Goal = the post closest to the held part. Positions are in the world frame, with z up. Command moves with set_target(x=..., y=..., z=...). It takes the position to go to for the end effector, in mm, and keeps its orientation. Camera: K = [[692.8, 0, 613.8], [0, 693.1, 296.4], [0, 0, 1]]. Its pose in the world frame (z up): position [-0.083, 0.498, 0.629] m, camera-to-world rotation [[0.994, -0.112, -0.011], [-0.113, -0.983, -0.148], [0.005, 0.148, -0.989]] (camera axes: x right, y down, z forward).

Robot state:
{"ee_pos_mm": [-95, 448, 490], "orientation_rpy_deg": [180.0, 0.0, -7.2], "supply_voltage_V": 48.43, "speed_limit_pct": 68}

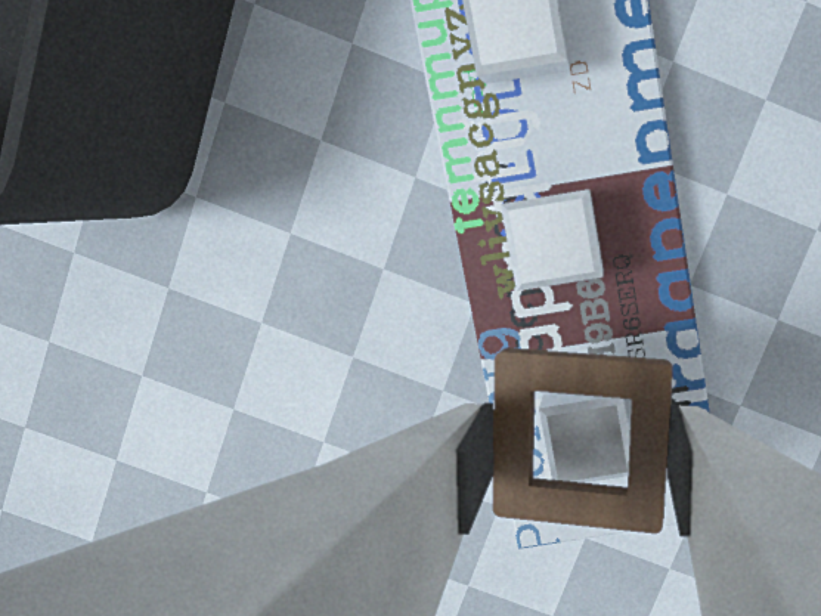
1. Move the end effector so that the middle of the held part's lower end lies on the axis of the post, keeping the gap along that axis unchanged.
set_target(x=-95, y=442, z=490)
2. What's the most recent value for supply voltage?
48.43 V
